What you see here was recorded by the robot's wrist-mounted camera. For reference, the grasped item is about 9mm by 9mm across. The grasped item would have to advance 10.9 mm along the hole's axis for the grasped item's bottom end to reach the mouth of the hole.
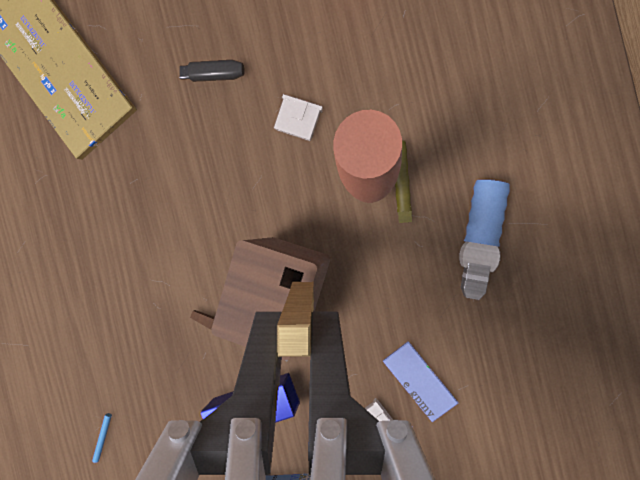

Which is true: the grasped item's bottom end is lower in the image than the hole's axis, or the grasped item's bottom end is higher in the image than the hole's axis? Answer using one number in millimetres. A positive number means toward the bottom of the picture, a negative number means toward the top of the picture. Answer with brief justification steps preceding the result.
Leading end at [303, 291], hole at [291, 279]
Gap along the axis ≈ 10.9 mm
Pushed straight in, it lands at [307, 287]
Its miss has a component of 8.5 px toward the bottom of the picture
Scale that way ≈ 2.16 px/mm
Offset = 8.5 / 2.16 = 3.9 mm
Final answer: 3.9
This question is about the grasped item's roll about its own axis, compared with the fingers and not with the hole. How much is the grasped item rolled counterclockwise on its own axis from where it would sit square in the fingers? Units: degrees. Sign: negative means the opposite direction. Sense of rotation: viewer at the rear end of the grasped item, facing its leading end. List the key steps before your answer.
Across its leading end, its midline runs from [294, 291] to [312, 291]
Square in the fingers, that would run from [294, 291] to [312, 291]
So it's rolled about 0°
Final answer: 0
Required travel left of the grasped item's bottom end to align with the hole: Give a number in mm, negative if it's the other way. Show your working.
Leading end at [303, 291], hole at [291, 279]
Gap along the axis ≈ 10.9 mm
Pushed straight in, it lands at [307, 287]
Its miss has a component of 15.9 px right
Scale that way ≈ 2.14 px/mm
Offset = 15.9 / 2.14 = 7.4 mm
Final answer: 7.4
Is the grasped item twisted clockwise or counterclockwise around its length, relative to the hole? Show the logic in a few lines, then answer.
Across its leading end, its midline runs from [294, 291] to [312, 291]
Matched to the hole, that would run from [294, 289] to [312, 294]
So it's rolled about 17° counterclockwise
Final answer: counterclockwise
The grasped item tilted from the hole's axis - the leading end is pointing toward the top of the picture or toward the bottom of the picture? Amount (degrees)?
up, 3 deg
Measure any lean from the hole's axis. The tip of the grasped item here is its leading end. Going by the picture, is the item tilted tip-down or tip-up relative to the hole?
tip-up
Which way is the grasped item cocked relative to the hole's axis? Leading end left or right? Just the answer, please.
left
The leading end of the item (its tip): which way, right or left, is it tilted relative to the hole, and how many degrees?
Left, 8°
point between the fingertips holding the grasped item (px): [297, 323]
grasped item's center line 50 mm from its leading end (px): [296, 326]
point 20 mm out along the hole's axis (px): [281, 285]
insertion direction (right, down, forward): [0.13, -0.03, 0.99]
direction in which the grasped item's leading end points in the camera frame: [0.00, -0.09, 1.00]
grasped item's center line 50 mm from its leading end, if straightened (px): [274, 318]
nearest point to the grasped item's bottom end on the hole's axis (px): [286, 282]
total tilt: 8 deg
